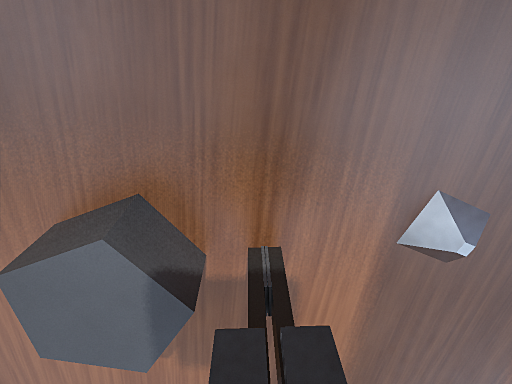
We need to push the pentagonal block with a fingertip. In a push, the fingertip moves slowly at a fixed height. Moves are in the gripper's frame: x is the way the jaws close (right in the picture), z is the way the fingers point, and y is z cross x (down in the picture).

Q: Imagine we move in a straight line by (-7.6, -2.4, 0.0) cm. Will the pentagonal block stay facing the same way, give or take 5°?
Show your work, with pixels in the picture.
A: The push goes from (264, 259) to (112, 226).
In the picture, it goes mostly left.
The center of mass is at (116, 284). Projected to the push's height, it's at (126, 267).
The push's line passes above the center of mass.
Pushing left, above the center of mass, turns it counterclockwise.
Answer: No.

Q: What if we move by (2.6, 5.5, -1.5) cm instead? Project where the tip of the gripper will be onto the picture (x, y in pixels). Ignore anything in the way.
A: (311, 350)
